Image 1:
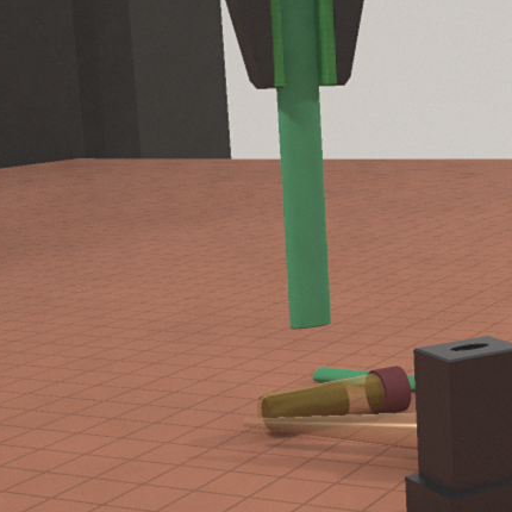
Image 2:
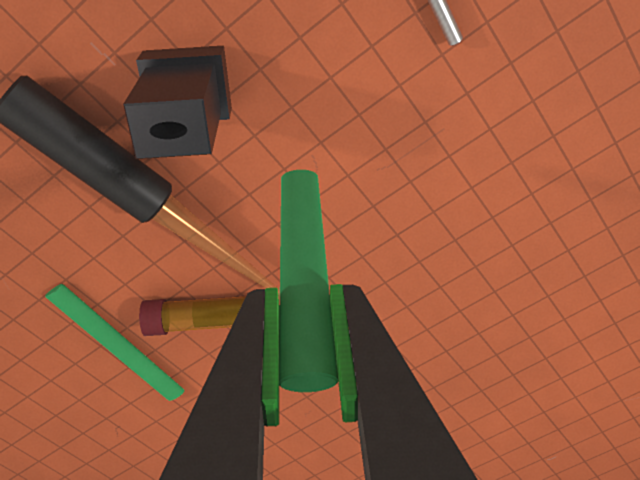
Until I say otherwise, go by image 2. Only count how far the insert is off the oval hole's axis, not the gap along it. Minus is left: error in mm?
30.2 mm

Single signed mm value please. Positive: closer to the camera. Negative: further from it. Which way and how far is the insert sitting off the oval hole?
-2.6

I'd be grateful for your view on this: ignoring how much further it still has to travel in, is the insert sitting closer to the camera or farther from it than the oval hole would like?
farther
